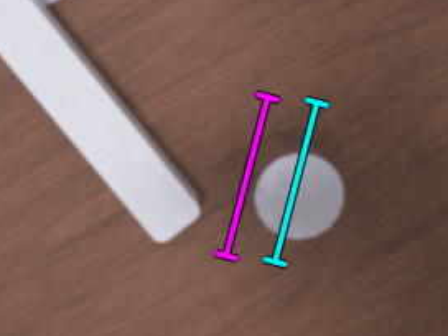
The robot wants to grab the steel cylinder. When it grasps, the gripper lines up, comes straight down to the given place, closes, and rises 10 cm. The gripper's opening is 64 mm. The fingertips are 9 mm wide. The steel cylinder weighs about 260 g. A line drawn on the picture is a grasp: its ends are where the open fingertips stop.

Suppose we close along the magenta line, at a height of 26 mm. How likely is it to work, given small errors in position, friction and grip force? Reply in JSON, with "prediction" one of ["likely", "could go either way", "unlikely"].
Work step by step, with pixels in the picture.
Open fingertips: (226, 255) and (267, 97)
Way in: clear.
The fingers overlap it by 17 mm from their tips.
They meet a corner or a slope.
That's too steep for friction to hold.
Answer: {"prediction": "unlikely"}
